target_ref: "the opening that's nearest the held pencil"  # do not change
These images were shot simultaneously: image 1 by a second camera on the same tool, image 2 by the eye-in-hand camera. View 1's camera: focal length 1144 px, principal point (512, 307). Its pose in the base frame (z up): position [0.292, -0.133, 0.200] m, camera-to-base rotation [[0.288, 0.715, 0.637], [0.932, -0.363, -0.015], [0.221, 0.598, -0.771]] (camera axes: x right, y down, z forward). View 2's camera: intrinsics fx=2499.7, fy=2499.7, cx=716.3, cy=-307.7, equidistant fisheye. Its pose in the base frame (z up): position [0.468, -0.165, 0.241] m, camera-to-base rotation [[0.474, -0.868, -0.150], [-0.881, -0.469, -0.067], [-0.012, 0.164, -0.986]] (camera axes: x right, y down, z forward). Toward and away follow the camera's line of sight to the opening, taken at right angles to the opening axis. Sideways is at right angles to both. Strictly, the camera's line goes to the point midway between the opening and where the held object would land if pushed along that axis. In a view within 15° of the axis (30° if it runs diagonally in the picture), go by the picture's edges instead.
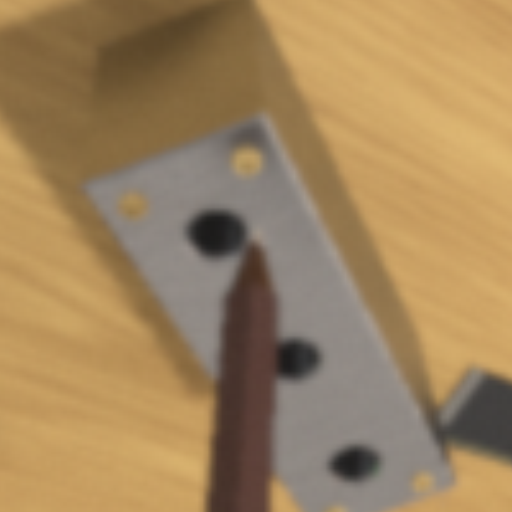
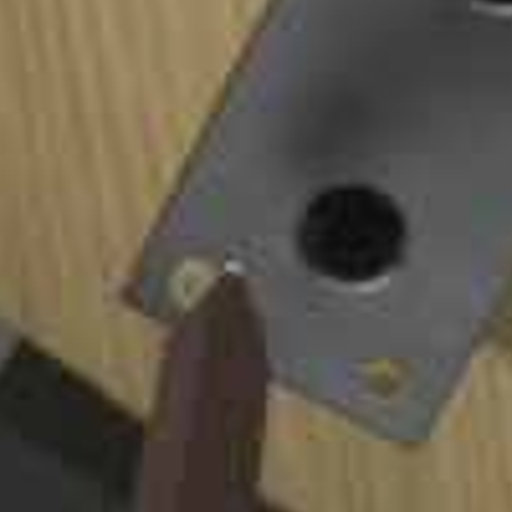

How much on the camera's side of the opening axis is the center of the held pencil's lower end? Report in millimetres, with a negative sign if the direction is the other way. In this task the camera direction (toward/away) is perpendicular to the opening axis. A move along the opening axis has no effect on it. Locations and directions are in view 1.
6.3
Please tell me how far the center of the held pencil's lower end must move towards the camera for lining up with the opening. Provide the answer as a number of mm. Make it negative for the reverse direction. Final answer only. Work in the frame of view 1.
-6.3
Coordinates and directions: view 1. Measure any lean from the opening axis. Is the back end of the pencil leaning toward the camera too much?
No
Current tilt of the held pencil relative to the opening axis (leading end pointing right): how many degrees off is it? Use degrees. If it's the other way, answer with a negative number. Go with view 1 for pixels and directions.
5
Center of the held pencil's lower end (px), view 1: (256, 229)
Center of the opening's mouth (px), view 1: (217, 236)
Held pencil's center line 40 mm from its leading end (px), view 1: (242, 437)
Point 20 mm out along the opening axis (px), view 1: (220, 315)
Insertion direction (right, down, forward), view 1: [-0.22, -0.60, 0.77]
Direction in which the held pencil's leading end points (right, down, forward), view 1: [-0.12, -0.67, 0.73]
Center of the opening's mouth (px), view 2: (351, 237)
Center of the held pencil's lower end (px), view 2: (232, 266)
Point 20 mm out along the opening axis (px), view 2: (312, 334)
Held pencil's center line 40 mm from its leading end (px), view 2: (196, 499)
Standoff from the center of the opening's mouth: 8.2 mm
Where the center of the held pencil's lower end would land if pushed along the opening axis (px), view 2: (251, 228)
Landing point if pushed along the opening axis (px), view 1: (253, 200)
